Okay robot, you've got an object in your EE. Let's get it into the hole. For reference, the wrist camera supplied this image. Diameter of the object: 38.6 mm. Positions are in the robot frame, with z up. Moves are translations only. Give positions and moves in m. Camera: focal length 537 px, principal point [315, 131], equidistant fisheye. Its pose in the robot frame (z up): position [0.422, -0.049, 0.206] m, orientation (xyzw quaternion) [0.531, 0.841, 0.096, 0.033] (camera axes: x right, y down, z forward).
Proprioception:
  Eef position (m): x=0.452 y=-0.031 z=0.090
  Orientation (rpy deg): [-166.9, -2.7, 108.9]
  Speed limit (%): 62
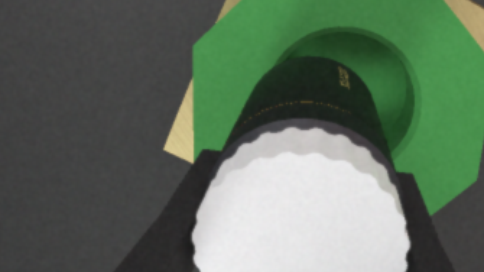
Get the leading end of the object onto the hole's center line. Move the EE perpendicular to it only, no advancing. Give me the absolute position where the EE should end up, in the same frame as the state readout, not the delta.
x=0.447 y=-0.023 z=0.091
